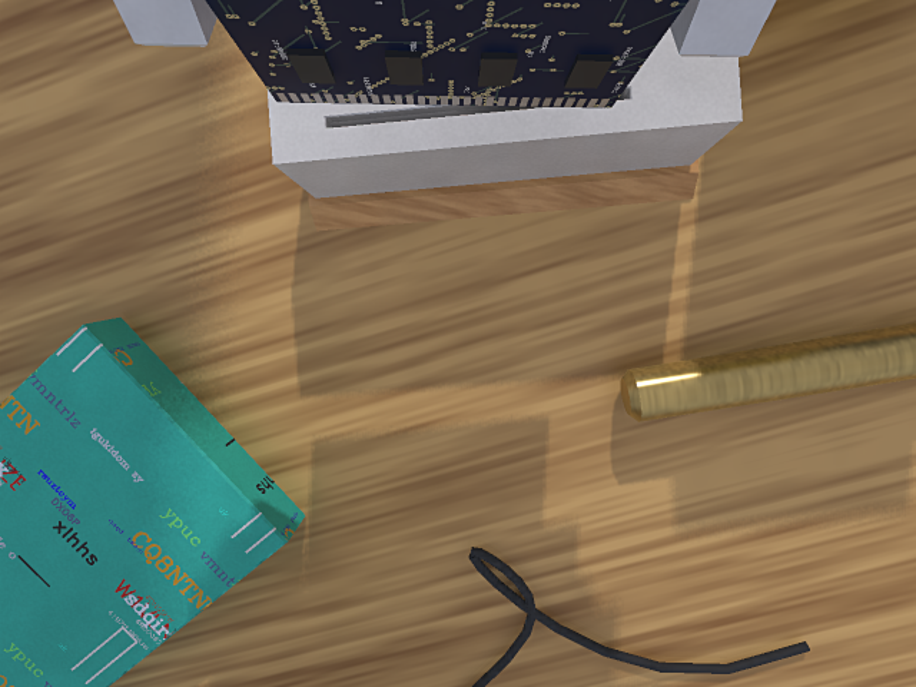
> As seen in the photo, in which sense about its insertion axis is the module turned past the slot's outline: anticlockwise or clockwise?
clockwise
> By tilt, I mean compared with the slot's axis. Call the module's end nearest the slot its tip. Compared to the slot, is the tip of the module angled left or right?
Left.
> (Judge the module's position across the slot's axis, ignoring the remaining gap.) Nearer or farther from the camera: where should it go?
farther
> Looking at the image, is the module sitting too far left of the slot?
Yes
